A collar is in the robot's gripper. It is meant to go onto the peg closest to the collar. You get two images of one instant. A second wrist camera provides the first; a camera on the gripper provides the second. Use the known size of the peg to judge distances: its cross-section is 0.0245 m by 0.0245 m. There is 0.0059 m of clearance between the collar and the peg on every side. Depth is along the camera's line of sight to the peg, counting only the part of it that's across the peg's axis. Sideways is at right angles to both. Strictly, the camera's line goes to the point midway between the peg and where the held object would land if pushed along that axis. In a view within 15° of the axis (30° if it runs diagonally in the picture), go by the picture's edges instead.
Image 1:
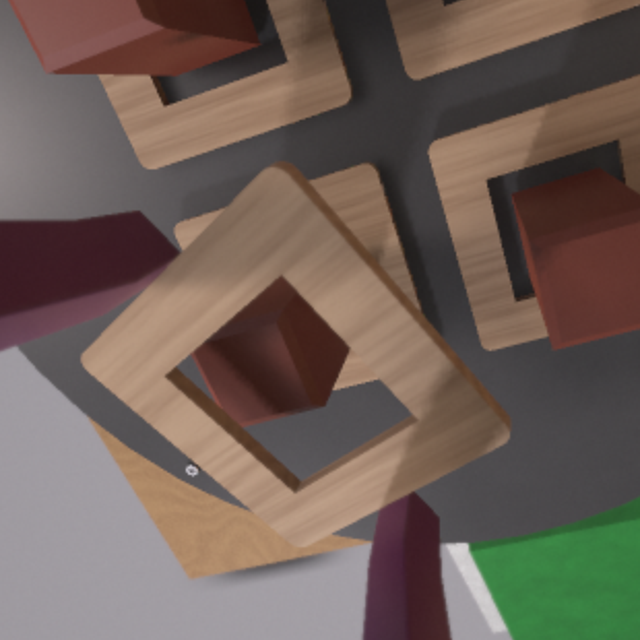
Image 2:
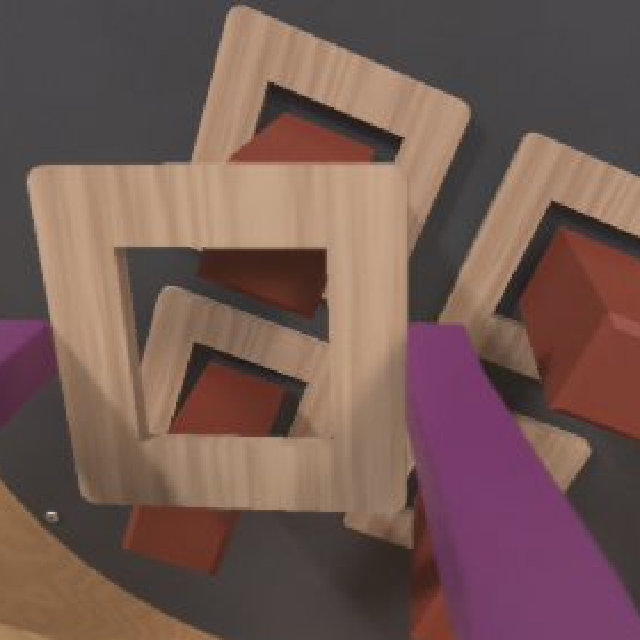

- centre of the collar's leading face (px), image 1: x=296, y=386
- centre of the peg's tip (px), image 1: x=252, y=376
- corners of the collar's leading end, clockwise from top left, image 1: x=284, y=152, x=517, y=424, x=304, y=538, x=87, y=350
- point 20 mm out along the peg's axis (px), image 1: x=220, y=420
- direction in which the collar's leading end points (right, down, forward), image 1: [0.17, -0.57, 0.80]
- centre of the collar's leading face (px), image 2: x=234, y=344
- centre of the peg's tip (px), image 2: x=270, y=247
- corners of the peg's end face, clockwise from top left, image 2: x=232, y=175, x=339, y=218, x=305, y=312, x=205, y=274
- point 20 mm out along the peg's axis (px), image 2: x=245, y=286
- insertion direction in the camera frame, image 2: [0.05, -0.48, 0.88]
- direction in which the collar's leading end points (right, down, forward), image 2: [0.07, -0.32, 0.94]
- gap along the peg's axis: 14 mm
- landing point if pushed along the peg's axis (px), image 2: x=251, y=313
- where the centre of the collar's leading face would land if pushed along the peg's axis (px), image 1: x=312, y=358

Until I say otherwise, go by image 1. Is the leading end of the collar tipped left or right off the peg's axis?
right

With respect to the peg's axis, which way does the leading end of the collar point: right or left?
right

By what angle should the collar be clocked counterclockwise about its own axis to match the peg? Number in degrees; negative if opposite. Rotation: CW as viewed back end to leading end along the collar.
-22

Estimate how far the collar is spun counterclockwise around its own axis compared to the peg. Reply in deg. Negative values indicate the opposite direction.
22

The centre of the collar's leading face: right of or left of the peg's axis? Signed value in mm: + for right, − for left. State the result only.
14

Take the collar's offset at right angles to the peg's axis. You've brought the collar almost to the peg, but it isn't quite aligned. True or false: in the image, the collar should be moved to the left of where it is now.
True

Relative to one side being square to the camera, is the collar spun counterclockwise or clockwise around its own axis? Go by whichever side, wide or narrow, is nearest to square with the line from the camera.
clockwise

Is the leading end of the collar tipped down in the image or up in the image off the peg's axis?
up

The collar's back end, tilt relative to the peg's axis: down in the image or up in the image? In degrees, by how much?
down, 7°

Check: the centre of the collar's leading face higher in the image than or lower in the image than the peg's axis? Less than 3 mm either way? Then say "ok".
higher
